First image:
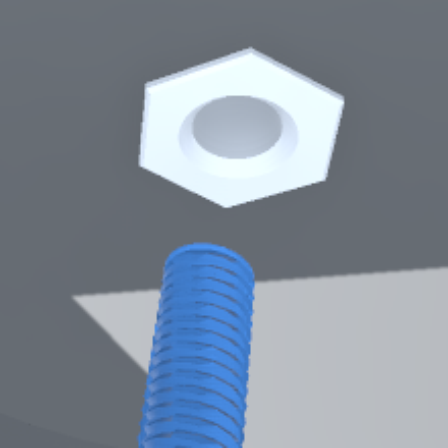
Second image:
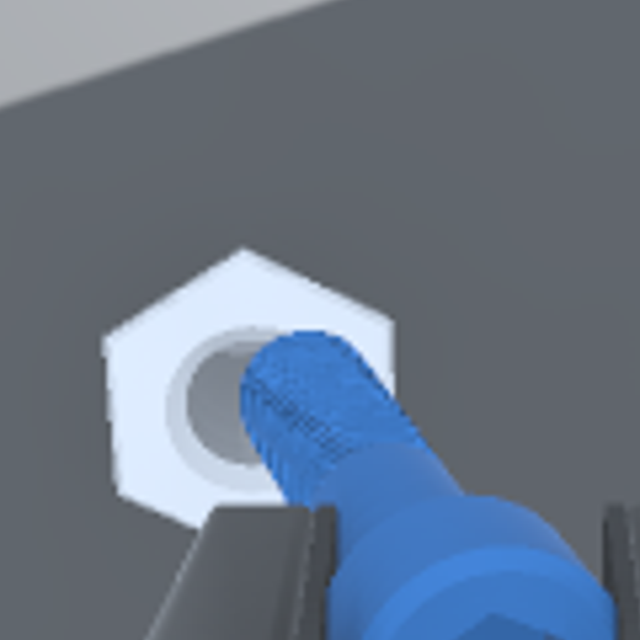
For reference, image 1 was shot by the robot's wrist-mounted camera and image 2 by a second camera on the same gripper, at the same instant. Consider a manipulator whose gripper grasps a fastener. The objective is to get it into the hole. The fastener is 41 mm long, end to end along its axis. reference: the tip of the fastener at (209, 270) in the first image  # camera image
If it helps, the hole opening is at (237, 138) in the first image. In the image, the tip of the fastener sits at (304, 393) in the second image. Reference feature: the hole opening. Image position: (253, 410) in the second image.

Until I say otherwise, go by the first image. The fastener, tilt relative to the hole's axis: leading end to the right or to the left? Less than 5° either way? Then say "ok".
right
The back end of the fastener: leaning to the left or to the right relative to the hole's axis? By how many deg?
left, 8°
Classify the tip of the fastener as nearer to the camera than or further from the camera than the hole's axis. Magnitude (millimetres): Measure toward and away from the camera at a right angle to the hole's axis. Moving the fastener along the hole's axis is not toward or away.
further, 4 mm
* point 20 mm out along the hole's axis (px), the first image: (255, 321)
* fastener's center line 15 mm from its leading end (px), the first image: (192, 427)
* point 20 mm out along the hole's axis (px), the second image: (269, 531)
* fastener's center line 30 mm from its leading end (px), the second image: (431, 589)
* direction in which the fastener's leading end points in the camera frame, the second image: [-0.26, -0.34, 0.91]
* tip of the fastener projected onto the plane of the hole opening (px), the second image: (292, 332)
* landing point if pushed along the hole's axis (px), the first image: (203, 172)
